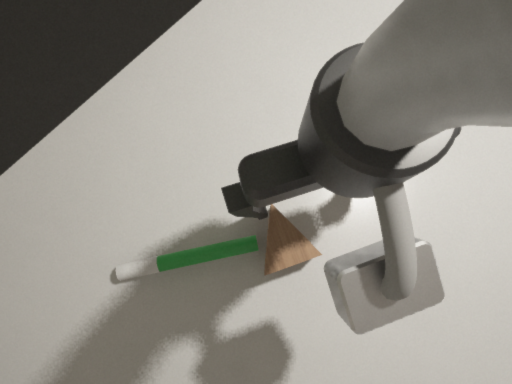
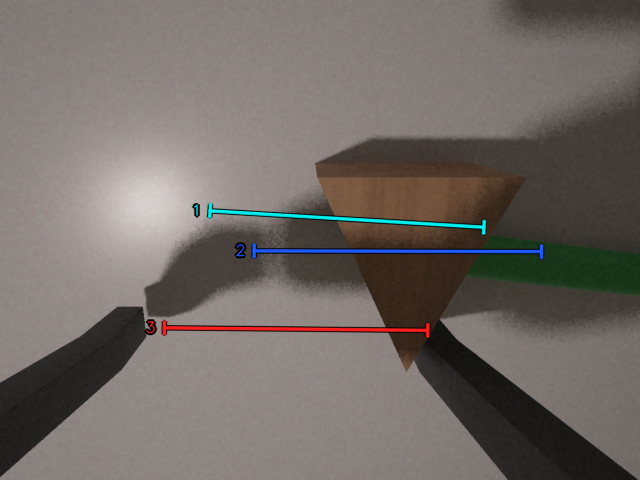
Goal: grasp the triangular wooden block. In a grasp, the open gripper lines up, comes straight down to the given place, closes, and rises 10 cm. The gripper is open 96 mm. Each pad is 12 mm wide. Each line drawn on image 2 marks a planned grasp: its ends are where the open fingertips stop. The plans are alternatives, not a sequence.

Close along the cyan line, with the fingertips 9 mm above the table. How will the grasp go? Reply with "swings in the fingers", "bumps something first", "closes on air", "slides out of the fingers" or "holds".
bumps something first

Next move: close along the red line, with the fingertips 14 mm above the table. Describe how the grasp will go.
A finger catches its edge, and pushes it aside.
